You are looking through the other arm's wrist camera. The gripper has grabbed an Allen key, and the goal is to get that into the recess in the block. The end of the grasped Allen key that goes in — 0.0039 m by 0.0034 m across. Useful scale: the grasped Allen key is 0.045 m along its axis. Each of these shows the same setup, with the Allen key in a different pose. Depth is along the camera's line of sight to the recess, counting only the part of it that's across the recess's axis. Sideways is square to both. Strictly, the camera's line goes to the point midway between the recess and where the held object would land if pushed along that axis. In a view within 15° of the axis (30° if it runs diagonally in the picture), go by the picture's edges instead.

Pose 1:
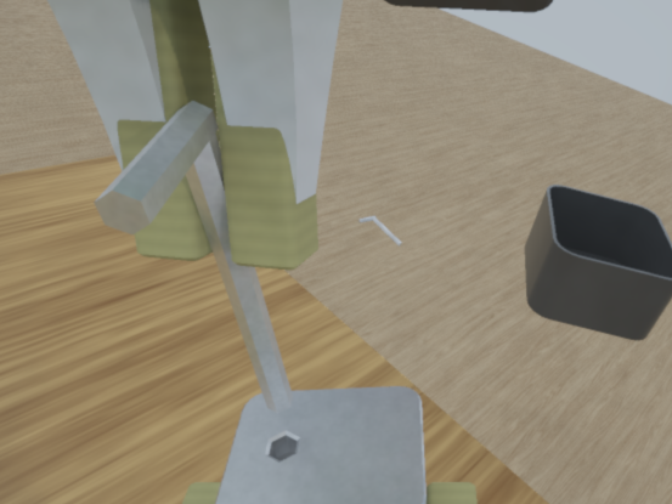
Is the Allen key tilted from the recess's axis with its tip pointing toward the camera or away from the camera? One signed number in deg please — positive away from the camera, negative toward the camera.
1.5
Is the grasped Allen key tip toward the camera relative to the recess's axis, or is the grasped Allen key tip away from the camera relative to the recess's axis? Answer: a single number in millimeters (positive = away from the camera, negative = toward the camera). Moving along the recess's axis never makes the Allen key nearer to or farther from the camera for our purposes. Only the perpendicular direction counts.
3.5
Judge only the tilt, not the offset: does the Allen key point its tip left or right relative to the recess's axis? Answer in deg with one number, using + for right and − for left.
1.5
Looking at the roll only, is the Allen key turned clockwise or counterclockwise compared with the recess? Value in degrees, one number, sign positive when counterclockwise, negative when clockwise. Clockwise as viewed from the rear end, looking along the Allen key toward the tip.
-1.5
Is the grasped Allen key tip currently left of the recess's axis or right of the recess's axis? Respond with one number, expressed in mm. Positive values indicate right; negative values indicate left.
1.4

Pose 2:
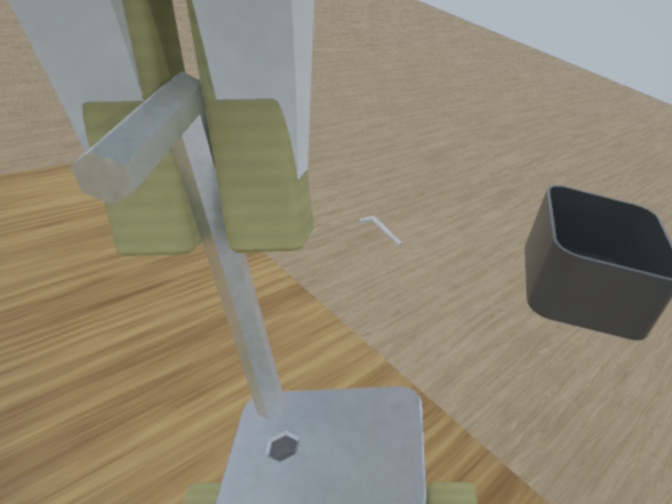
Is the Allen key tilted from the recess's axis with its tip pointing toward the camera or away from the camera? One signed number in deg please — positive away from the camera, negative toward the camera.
0.0
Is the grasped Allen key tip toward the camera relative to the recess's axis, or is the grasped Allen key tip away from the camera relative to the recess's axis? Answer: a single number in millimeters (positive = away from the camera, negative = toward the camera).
0.0
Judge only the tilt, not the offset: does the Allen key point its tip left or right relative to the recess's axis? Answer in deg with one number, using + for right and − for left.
0.0
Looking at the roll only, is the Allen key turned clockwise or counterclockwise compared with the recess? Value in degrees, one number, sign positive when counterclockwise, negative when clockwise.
0.0
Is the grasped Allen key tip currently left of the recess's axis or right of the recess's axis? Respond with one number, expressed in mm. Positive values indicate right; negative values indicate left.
0.0

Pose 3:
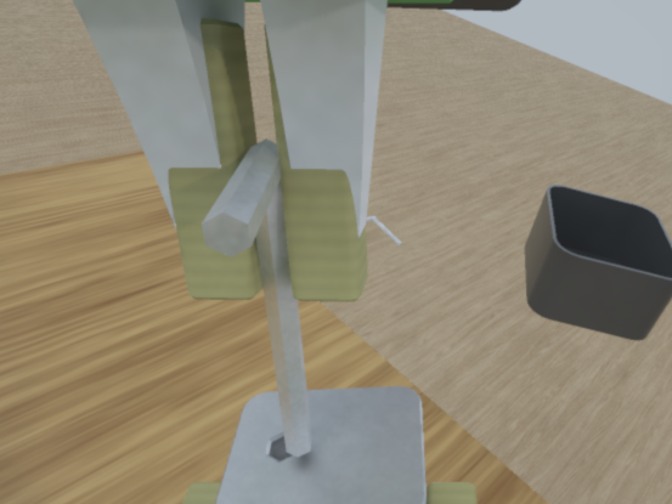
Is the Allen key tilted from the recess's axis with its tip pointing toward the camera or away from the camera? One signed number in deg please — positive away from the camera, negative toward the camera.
-3.0
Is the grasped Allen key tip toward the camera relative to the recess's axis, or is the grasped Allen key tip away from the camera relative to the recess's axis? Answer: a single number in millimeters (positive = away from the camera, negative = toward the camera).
-2.5
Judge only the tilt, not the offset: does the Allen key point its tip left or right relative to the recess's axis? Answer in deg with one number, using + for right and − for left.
-4.9
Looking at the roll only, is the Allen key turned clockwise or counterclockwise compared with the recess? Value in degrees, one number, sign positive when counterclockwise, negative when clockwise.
1.4
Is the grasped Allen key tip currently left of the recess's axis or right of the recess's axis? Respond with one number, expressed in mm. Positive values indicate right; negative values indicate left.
2.2

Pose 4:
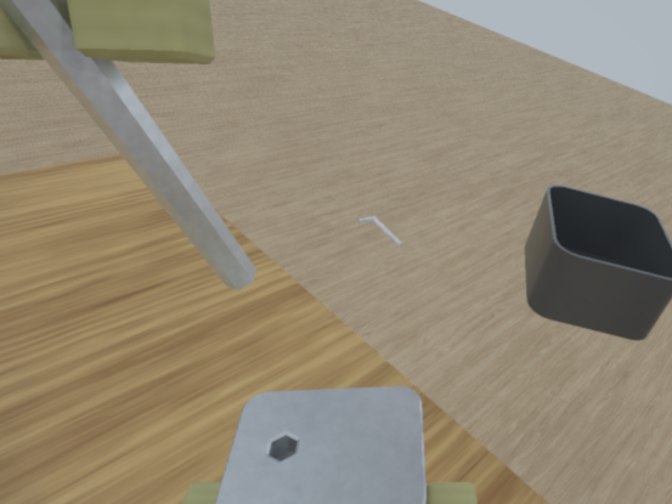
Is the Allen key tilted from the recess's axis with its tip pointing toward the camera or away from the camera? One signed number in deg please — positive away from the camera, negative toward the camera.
9.9
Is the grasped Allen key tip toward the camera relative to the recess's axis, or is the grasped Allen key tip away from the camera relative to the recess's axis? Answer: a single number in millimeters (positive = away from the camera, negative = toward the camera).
2.2
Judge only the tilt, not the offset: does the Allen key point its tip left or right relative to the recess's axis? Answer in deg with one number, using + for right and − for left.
14.5
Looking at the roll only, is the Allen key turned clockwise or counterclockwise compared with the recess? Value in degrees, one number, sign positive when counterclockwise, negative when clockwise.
-1.6
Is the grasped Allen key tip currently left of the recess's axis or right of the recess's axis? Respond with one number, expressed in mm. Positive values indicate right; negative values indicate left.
0.9

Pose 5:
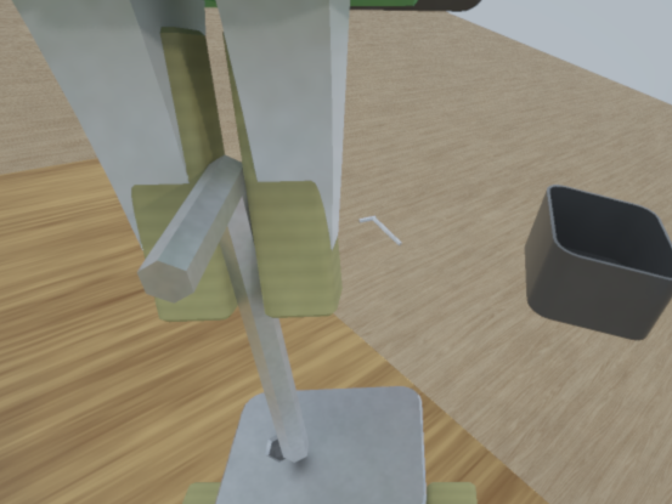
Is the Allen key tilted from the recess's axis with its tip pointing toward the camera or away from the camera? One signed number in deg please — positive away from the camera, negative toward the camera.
0.0
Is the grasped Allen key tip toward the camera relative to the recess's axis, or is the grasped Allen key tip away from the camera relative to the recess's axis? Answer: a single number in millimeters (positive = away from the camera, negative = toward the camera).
-2.9
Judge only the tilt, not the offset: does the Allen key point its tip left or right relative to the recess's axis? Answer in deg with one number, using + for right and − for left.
0.0
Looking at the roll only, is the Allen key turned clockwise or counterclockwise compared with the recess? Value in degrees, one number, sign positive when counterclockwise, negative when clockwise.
-0.1
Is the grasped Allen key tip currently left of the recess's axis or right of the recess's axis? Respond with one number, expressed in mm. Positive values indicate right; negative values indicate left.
1.7

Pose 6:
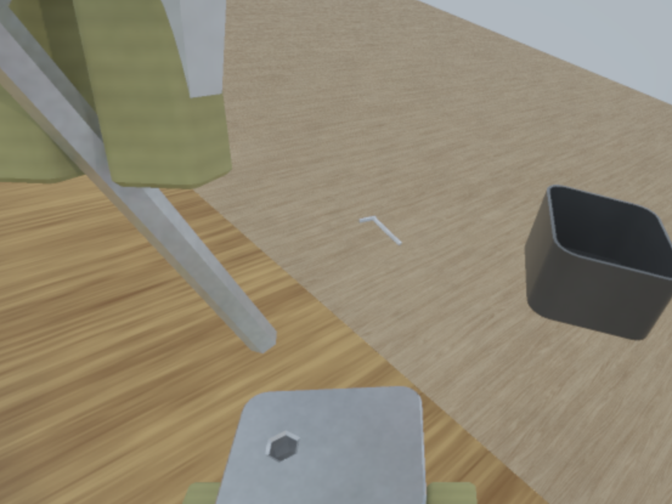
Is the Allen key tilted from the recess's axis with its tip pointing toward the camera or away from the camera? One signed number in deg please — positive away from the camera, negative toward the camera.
5.9
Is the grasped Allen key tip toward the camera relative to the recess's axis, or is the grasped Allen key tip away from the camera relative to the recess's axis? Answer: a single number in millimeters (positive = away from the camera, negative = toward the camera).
1.6
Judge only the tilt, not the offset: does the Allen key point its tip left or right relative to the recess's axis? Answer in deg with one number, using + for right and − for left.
17.0
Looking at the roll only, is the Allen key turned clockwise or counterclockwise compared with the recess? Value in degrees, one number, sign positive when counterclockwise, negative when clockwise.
3.2
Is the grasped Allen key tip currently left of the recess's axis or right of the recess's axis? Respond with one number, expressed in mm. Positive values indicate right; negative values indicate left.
1.5

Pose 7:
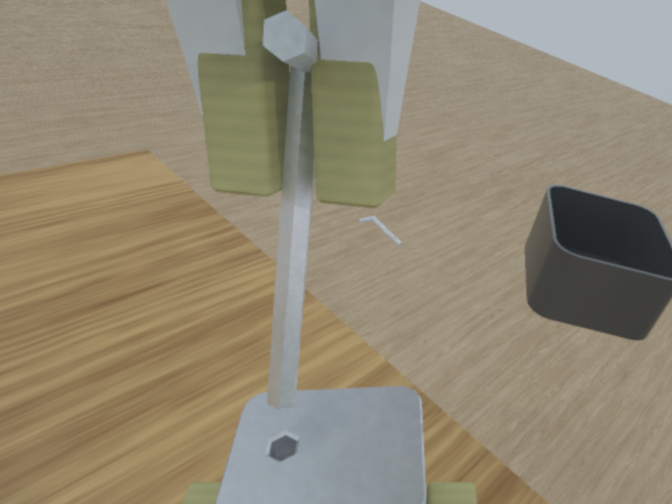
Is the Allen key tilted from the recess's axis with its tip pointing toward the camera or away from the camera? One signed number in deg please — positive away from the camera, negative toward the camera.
-15.4
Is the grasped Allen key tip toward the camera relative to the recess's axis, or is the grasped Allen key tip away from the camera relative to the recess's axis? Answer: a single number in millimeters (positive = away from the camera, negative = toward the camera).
-2.5
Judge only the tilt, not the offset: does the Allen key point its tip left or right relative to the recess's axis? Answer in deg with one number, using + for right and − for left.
-16.6
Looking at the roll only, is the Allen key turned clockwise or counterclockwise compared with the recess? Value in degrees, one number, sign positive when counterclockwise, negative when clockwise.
1.1
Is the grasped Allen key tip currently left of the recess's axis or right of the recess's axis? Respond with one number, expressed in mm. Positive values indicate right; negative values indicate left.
1.4

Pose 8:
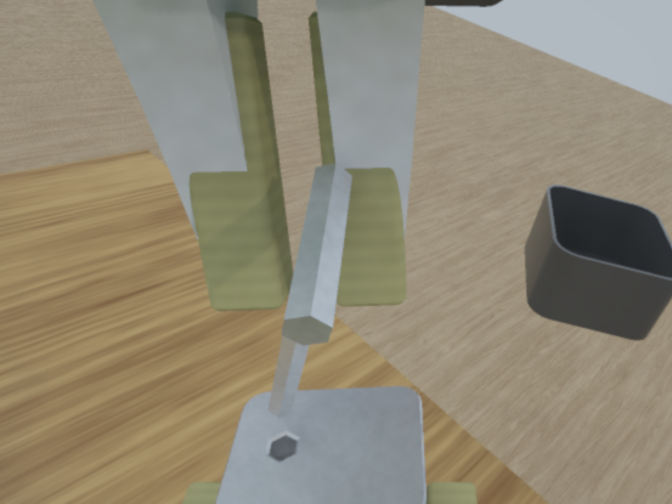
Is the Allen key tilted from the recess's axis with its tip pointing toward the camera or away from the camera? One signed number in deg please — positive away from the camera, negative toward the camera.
17.6
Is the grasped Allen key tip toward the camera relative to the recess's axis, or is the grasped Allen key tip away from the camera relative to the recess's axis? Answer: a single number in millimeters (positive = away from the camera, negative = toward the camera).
3.6
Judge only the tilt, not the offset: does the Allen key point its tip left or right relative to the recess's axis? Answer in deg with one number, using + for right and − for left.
-11.8
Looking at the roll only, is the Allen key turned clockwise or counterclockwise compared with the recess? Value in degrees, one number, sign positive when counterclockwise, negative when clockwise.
0.0
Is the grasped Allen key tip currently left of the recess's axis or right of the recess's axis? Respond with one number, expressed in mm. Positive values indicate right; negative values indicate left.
1.2
